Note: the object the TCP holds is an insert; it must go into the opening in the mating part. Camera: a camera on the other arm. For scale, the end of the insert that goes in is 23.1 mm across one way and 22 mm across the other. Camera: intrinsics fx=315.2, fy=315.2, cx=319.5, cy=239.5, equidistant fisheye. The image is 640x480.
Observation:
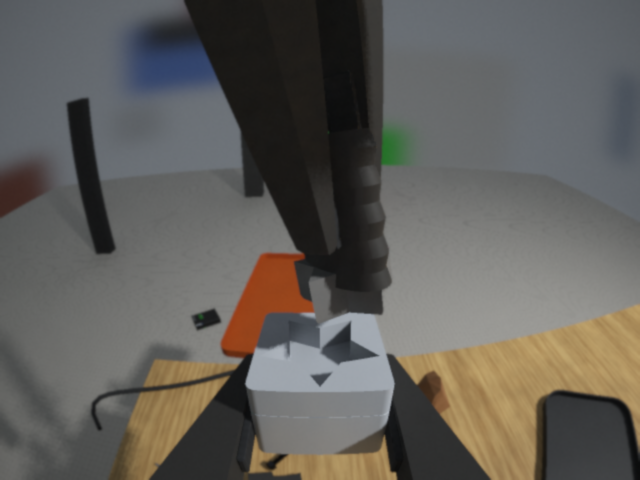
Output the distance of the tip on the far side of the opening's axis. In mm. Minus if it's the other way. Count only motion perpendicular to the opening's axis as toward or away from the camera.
2.0
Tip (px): (347, 299)
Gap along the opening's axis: 12.5 mm
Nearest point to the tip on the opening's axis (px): (319, 302)
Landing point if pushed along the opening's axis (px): (345, 341)
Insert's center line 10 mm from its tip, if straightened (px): (349, 260)
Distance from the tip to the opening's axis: 6.8 mm
